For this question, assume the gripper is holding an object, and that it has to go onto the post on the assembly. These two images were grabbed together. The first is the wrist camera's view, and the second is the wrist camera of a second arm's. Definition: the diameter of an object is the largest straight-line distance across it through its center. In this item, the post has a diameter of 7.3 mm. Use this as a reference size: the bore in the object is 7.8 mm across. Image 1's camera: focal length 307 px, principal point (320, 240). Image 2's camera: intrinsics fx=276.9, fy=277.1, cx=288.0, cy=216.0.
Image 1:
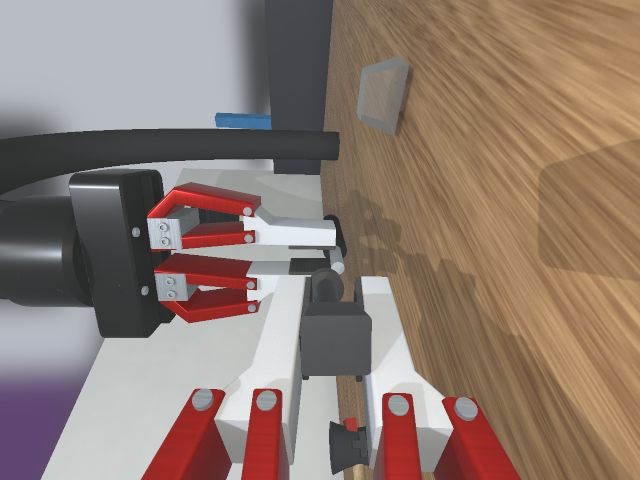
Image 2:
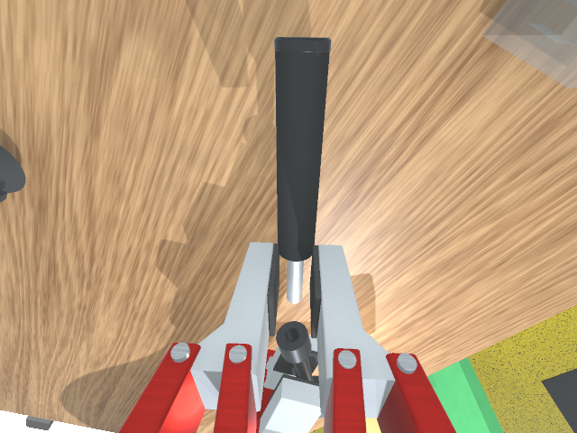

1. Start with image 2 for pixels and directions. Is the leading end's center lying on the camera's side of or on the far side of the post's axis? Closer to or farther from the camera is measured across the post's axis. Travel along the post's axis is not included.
Camera's side

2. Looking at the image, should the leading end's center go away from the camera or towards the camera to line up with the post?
Away

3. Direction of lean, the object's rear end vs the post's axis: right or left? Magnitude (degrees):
Right, 13 degrees

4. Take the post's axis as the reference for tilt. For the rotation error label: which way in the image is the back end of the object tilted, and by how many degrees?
Right, 13°

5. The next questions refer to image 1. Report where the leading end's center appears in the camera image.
(325, 284)

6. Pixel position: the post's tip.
(337, 268)

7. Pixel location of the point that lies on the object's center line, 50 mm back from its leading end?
(331, 318)

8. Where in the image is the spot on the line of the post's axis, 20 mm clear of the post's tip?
(340, 284)

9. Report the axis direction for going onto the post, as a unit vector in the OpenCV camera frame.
[-0.01, -0.29, 0.96]

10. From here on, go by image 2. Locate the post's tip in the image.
(294, 297)

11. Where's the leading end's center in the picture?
(291, 335)

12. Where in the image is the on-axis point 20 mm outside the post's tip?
(293, 323)

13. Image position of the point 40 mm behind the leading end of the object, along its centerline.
(305, 376)

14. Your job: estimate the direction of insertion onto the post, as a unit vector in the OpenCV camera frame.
[0.01, -0.84, -0.55]

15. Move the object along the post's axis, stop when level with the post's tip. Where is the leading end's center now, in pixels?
(292, 309)

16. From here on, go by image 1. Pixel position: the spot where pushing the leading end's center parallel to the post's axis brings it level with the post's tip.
(324, 269)
